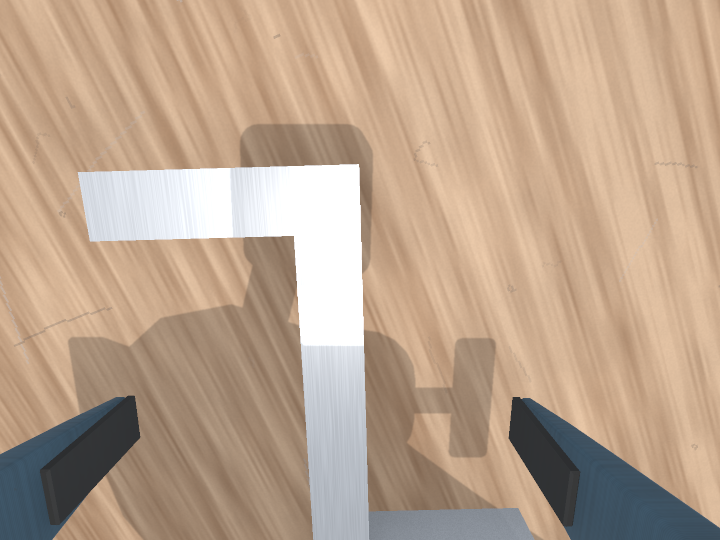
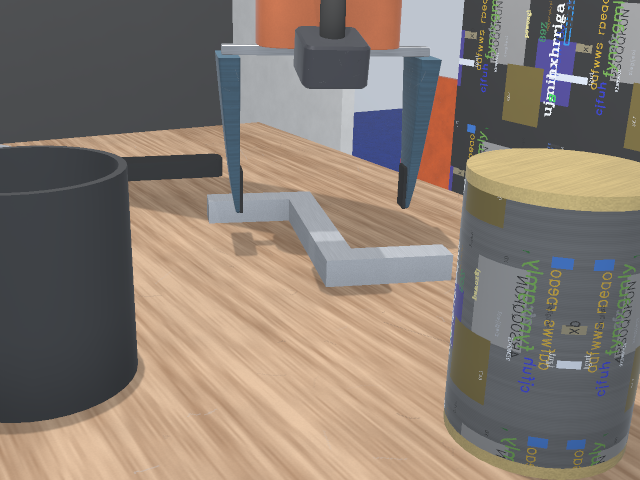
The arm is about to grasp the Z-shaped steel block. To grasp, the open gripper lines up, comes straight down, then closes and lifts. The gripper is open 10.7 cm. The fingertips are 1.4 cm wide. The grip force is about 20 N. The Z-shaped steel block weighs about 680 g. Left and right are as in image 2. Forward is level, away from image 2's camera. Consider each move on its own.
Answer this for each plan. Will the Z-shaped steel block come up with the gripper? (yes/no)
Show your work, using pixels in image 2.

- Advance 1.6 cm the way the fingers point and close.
Open fingertips: (242, 233) and (397, 228)
Their height above the table: 1.1 cm
Way in: clear.
The fingers overlap it by 0.5 cm from their tips.
Width at the pads: 1.9 cm
Once gripped, the pads press on it head-on.
Weight: about 680 g
Center of mass: (316, 233), 0.4 cm horizontally from the middle of where it's gripped
The pads can hold that.
Answer: yes

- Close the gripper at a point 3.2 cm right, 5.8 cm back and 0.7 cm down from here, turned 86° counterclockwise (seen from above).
Open fingertips: (361, 222) and (391, 282)
Their height above the table: 2.0 cm
Way in: clear.
Between the pads: nothing. They close 0.3 cm short of it.
Answer: no

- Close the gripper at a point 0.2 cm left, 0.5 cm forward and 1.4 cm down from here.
Open fingertips: (239, 228) and (394, 223)
Their height above the table: 1.3 cm
Way in: clear.
The fingers overlap it by 0.4 cm from their tips.
Width at the pads: 1.9 cm
Once gripped, the pads press on it head-on.
Weight: about 680 g
Center of mass: (316, 233), 0.1 cm horizontally from the middle of where it's gripped
The pads can hold that.
Answer: yes

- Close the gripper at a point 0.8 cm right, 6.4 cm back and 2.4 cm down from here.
Open fingertips: (245, 280) and (419, 273)
Their height above the table: 0.4 cm
Way in: a finger hits the Z-shaped steel block at (420, 250).
Answer: no

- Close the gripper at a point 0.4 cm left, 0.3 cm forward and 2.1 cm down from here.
Open fingertips: (237, 238) and (391, 233)
Their height above the table: 0.6 cm
Way in: clear.
The fingers overlap it by 1.0 cm from their tips.
Width at the pads: 1.9 cm
Once gripped, the pads press on it head-on.
Weight: about 680 g
Center of mass: (316, 233), 0.1 cm horizontally from the middle of where it's gripped
The pads can hold that.
Answer: yes
